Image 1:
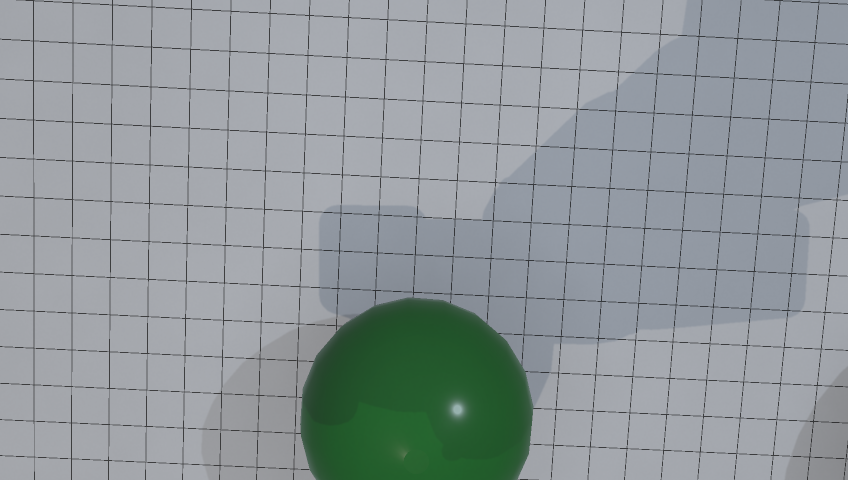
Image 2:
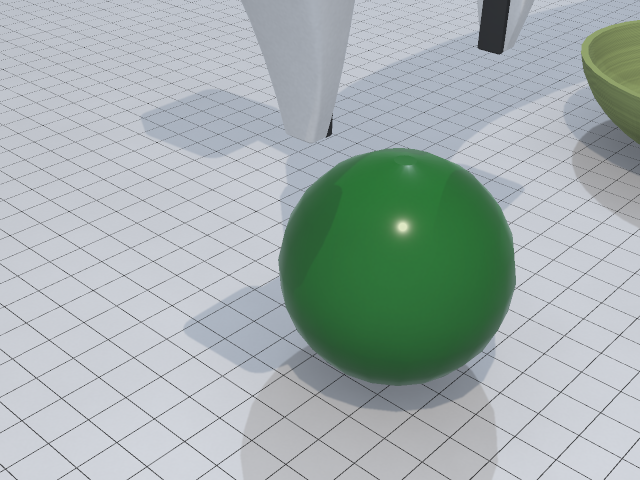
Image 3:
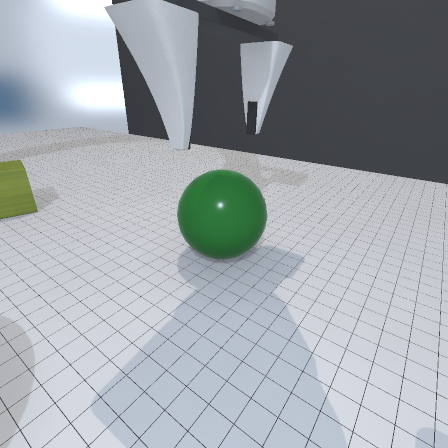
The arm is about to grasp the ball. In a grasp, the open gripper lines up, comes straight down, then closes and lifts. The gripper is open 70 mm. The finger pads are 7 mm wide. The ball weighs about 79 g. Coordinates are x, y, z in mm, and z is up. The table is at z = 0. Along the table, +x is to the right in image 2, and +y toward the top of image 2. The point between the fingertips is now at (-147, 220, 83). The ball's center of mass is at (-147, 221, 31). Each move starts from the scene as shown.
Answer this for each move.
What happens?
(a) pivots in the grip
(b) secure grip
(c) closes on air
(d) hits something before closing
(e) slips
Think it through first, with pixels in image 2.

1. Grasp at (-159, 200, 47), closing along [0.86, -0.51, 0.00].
Open fingertips: (239, 217) and (495, 303)
Their height above the table: 47 mm
Way in: clear.
The fingers overlap it by 9 mm from their tips.
They meet a corner or a slope.
That's too steep for friction to hold.
Answer: e

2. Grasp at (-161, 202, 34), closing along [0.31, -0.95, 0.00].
Open fingertips: (304, 226) and (399, 381)
Their height above the table: 34 mm
Way in: a finger hits the ball at (316, 185).
Answer: d
